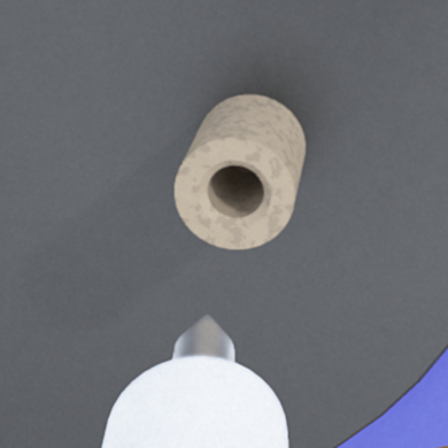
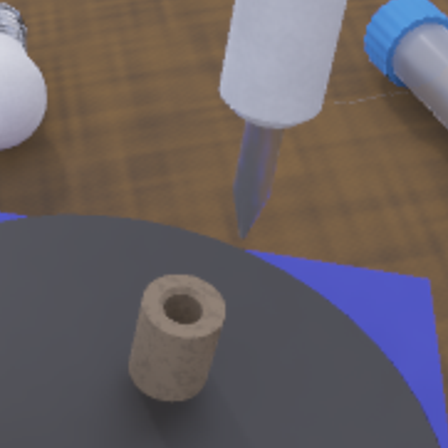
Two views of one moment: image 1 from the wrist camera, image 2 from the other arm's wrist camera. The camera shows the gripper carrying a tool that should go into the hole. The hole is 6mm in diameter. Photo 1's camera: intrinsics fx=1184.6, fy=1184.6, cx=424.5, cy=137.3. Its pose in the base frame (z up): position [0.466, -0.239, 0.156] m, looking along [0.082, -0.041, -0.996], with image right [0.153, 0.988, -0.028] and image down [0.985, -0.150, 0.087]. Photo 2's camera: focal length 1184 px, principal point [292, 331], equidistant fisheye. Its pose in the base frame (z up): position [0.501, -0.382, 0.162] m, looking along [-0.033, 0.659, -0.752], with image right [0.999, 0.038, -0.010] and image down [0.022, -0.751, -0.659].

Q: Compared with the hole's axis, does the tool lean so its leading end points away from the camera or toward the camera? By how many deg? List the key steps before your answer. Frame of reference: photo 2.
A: Leading end at [242, 236]
30 mm back along its center line: [281, 44]
If it were straight, that would be at [293, 63]
The difference has a component of 17.2 px away from the camera
At about 4.55 px/mm, that's 17.2 / 4.55 = 3.8 mm
Its tail end leans asin(3.8 / 30) = 7° that way, so its leading end points toward the camera
Answer: Toward, 7°
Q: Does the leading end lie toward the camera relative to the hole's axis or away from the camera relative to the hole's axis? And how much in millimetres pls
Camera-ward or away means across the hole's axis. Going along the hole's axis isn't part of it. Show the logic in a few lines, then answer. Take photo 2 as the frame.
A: Photo 2: leading end at [242, 236], hole at [184, 305]
Photo 1: leading end at [206, 318], hole at [234, 194]
Let g be the gap along the axis, d the offset away from photo 2's camera, and s the offset to the right in photo 2
s ≈ 5.4 mm
In photo 2 it looks 11.1 mm out along the axis: 0.68 g + 0.73 d - 0.02 s = 11.1
In photo 1 it looks 1.3 mm across the axis (right is positive): 0.92 d + 0.4 s = 1.3
Solving: g = 17.5 mm, d = -0.9 mm
Answer: Toward, 0.9 mm
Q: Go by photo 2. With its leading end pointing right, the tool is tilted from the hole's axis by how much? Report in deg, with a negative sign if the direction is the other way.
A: 4
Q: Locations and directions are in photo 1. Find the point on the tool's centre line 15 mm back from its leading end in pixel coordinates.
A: [201, 392]
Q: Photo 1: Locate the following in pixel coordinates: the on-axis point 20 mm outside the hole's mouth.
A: [205, 277]
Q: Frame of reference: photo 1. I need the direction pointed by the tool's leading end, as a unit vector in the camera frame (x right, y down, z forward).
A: [-0.15, -0.25, 0.96]
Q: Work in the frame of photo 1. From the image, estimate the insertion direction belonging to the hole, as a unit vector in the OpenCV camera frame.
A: [-0.02, -0.32, 0.95]
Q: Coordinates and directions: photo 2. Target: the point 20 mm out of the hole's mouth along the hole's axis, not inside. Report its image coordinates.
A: [209, 208]
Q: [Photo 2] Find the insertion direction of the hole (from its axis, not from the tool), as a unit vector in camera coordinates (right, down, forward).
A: [-0.23, 0.64, 0.73]
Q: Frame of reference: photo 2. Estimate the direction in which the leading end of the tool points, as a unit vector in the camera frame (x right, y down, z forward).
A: [-0.19, 0.75, 0.64]
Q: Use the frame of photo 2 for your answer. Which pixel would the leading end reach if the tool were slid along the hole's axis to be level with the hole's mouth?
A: [218, 319]
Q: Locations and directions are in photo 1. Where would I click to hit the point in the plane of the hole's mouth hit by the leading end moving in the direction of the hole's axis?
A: [231, 242]
